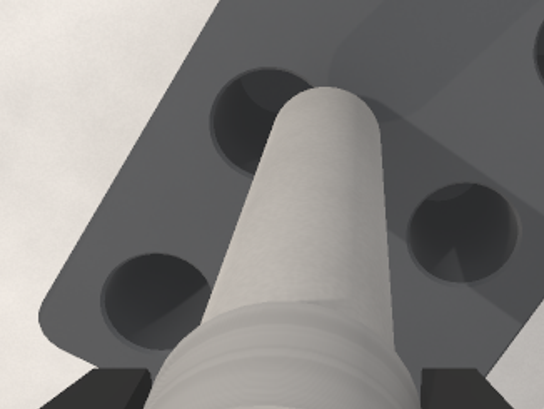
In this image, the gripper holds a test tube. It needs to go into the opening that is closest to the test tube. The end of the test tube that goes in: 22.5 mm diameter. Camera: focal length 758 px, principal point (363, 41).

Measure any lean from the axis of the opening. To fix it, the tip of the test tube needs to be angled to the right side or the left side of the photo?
It needs to be angled to the left side.
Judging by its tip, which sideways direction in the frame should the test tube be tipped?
Left
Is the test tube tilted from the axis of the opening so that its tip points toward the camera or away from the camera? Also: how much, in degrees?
Away, 1°
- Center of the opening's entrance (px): (270, 125)
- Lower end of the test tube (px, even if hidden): (326, 137)
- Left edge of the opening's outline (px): (213, 116)
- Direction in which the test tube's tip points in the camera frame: [0.00, -0.21, 0.98]
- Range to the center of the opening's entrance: 16.6 cm
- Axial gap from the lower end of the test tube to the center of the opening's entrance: 7 mm
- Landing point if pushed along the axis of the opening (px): (326, 126)
